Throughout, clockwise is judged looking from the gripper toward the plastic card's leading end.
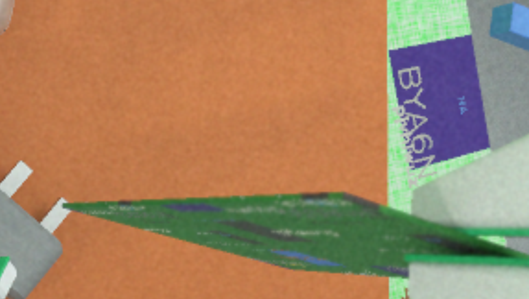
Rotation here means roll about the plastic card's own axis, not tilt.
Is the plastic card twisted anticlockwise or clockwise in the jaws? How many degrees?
12° clockwise

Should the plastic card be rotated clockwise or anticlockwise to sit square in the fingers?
Anticlockwise
